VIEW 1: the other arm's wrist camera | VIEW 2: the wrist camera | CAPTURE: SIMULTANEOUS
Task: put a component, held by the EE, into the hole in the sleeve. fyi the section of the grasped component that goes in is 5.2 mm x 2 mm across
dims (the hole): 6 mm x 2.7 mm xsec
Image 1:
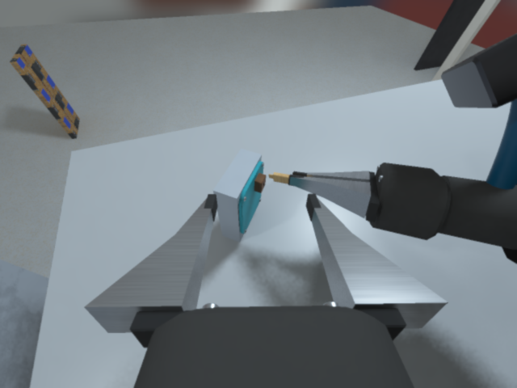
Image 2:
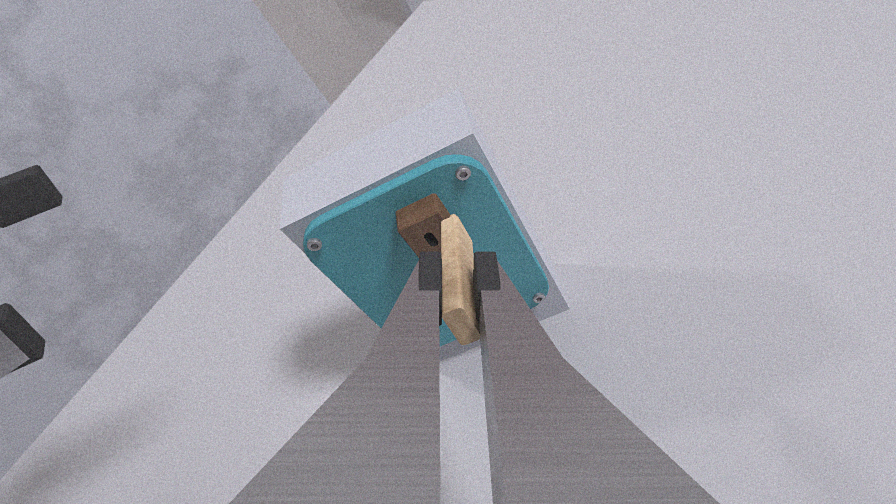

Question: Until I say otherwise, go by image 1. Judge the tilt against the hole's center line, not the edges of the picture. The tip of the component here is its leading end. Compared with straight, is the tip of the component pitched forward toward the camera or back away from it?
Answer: The tip is pitched back away from the camera.
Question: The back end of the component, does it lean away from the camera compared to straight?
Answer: No
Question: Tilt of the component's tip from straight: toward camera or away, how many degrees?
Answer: Away, 11°
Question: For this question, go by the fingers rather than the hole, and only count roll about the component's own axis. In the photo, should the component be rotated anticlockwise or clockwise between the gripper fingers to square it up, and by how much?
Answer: It should be rotated 27° clockwise between the fingers.
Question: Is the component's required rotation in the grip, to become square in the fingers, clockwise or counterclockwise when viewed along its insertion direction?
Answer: Clockwise
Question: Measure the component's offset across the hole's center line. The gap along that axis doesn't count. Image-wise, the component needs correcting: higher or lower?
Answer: Lower
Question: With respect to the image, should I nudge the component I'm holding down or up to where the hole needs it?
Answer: down
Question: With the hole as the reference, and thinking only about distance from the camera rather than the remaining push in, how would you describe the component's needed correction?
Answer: Closer to the camera
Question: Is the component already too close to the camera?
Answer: No
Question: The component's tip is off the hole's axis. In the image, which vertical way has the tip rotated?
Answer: Down
